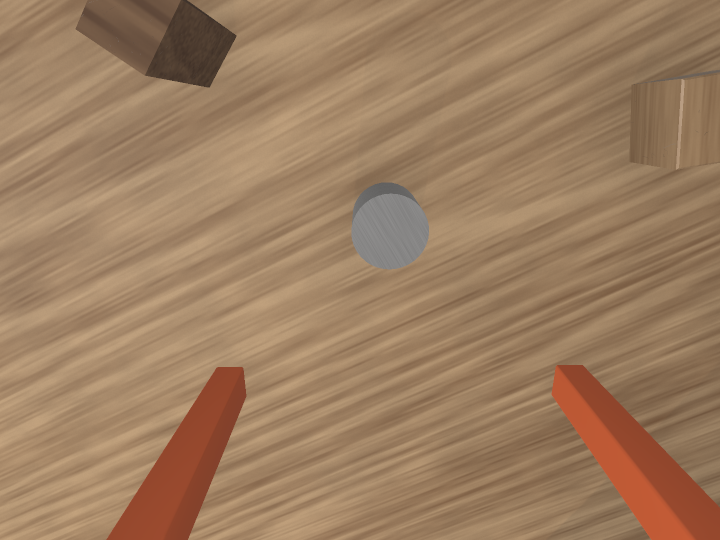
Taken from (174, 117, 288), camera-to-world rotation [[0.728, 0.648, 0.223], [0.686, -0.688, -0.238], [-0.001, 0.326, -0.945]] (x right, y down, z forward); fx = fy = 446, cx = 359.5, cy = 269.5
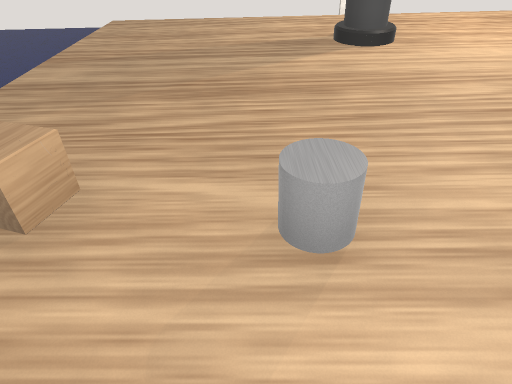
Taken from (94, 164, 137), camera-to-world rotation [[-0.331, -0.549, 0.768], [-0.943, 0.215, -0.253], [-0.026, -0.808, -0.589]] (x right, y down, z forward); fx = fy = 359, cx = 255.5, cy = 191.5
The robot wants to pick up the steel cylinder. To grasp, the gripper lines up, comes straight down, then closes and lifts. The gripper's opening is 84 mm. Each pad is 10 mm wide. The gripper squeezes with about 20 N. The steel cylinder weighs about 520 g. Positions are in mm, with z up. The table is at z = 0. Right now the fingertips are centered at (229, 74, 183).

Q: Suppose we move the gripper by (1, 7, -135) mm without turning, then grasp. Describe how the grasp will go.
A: The fingers miss it, and close on air.

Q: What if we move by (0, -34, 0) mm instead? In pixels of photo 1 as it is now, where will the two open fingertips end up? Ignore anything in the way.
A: (172, 455) and (461, 454)

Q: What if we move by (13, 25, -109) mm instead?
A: (350, 241) and (520, 240)
